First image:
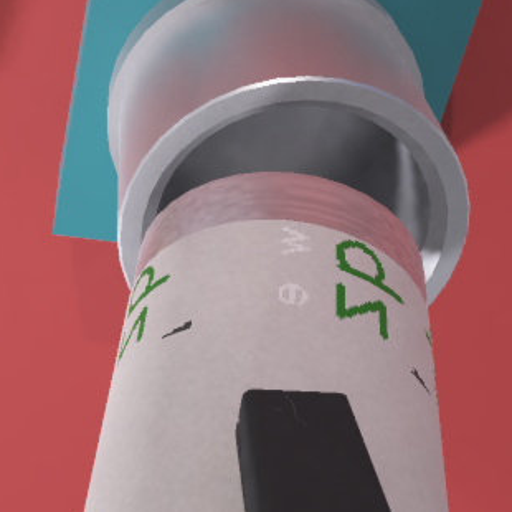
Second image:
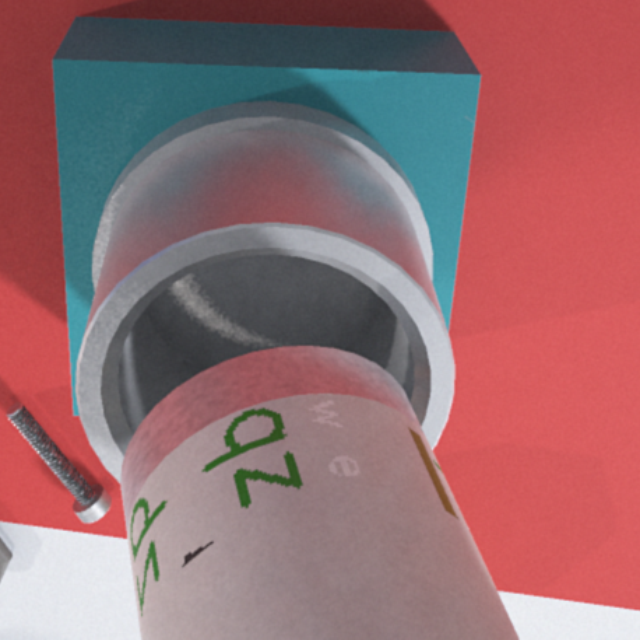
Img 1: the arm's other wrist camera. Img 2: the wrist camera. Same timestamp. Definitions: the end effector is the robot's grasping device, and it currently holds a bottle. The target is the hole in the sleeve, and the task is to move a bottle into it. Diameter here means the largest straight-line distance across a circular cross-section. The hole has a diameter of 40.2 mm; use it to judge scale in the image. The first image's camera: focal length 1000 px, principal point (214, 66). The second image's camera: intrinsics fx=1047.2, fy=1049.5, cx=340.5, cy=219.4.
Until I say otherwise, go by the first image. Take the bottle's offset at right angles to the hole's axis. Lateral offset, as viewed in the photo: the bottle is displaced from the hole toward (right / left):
Left
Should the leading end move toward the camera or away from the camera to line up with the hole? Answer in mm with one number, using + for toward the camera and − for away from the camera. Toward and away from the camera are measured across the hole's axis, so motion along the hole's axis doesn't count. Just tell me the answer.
-1
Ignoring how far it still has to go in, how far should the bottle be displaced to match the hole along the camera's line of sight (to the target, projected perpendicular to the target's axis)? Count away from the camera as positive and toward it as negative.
+1 mm
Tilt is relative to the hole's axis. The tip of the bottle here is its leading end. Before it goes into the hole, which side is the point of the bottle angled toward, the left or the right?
It's angled toward the right.
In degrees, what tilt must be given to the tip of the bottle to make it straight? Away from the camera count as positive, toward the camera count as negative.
+8°
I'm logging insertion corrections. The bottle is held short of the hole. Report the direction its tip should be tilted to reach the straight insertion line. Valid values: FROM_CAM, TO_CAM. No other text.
FROM_CAM
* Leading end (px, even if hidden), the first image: (280, 267)
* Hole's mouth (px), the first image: (295, 236)
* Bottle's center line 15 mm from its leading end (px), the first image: (275, 357)
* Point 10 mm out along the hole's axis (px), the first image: (307, 280)
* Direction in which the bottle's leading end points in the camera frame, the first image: [0.10, -0.59, 0.80]
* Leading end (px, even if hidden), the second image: (269, 450)
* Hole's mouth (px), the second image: (268, 393)
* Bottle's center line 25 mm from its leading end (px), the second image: (317, 615)
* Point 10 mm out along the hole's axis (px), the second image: (269, 440)
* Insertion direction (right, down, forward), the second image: [-0.08, -0.44, 0.89]
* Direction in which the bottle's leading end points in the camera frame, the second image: [-0.27, -0.55, 0.79]
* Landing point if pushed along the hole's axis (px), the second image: (268, 414)
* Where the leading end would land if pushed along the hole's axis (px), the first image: (272, 233)
